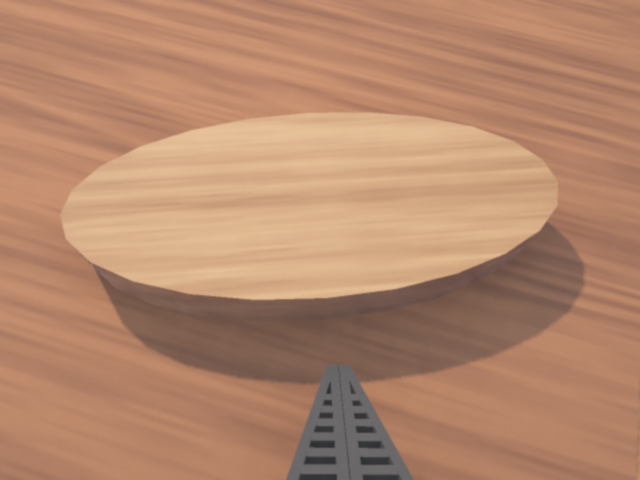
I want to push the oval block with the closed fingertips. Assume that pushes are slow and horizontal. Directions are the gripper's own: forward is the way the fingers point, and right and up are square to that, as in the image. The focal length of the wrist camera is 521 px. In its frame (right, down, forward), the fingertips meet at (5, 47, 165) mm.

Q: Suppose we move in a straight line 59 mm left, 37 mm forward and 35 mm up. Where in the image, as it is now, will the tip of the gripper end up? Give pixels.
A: (169, 239)

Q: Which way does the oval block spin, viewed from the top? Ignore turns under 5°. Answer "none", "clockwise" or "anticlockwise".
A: clockwise

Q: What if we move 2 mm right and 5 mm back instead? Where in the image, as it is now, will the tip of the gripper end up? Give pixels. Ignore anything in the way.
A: (343, 399)

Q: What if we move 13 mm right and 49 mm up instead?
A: (391, 246)

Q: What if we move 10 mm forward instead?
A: (335, 369)
